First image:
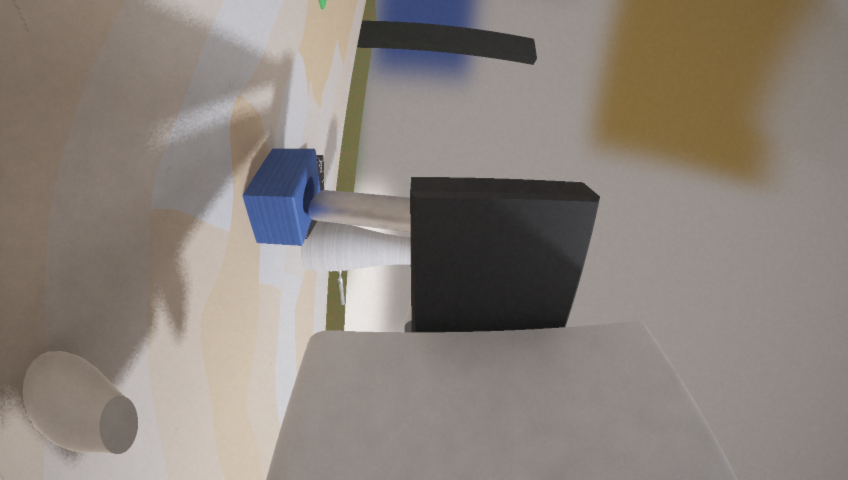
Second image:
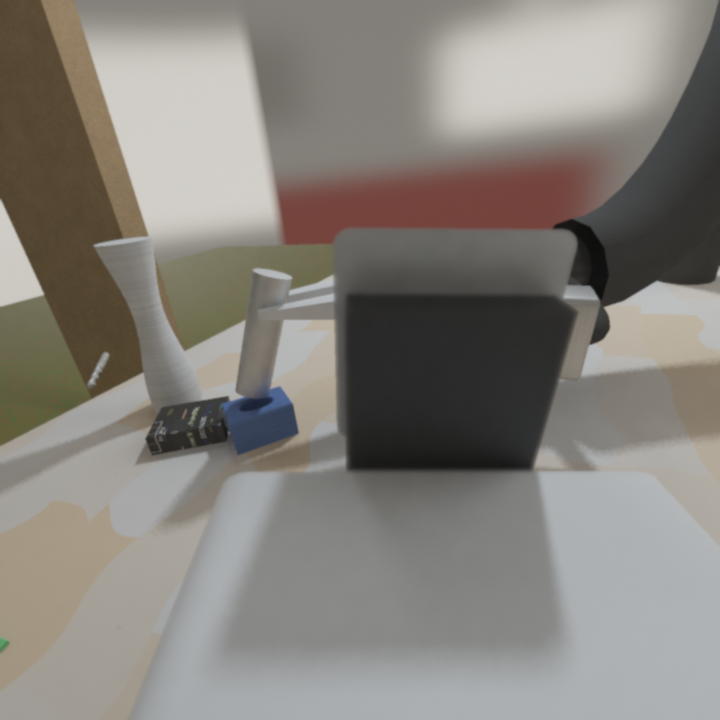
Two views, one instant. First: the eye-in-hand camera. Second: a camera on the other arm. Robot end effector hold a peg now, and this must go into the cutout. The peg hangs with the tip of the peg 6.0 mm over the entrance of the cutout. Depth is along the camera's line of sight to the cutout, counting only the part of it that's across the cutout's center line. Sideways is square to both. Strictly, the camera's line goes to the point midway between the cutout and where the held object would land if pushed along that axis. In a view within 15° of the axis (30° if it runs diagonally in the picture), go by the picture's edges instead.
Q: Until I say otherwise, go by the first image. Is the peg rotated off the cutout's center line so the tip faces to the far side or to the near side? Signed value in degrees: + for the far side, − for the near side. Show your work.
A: If it were straight, the peg would be seen about 77° from end-on
It's seen about 56° from end-on
Its rear end leans 77 - 56 = 21° to the near side, so its tip points to the far side
=> 21
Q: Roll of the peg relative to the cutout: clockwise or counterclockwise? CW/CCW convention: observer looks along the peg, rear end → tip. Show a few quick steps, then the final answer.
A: Across its tip, its midline runs from x=319, y=192 to x=323, y=217
Matched to the cutout, that would run from x=317, y=193 to x=324, y=215
So it's rolled about 16° clockwise
=> Clockwise
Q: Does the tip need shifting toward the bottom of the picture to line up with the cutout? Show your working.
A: Tip at x=321, y=204, cutout at x=309, y=193
Gap along the axis ≈ 6.0 mm
Pushed straight in, it lands at x=310, y=204
Its miss has a component of 10.7 px toward the bottom of the picture
Scale that way ≈ 1.86 px/mm
Offset = 10.7 / 1.86 = 5.8 mm
=> No
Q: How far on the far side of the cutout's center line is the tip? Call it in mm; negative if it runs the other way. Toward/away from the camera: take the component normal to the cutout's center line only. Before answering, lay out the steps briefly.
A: The first image: tip at x=321, y=204, cutout at x=309, y=193
The second image: tip at x=252, y=392, cutout at x=256, y=403
Let g be the gap along the axis, d the offset away from the first image's camera, and s the offset downward in the first image
s ≈ 5.7 mm
In the first image it looks 6.8 mm out along the axis: 0.96 g + 0.27 d = 6.8
In the second image it looks -0.5 mm across the axis (right is positive): -0.86 d + 0.51 s = -0.5
Solving: g = 6.0 mm, d = 4.0 mm
=> 4.0
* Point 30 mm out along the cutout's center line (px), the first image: x=364, y=196
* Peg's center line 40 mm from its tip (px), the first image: x=388, y=212
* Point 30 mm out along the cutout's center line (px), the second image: x=246, y=366
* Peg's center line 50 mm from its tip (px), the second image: x=263, y=330
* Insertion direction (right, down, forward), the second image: [0.10, 0.90, 0.43]
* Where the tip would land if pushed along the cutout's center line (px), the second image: x=254, y=399
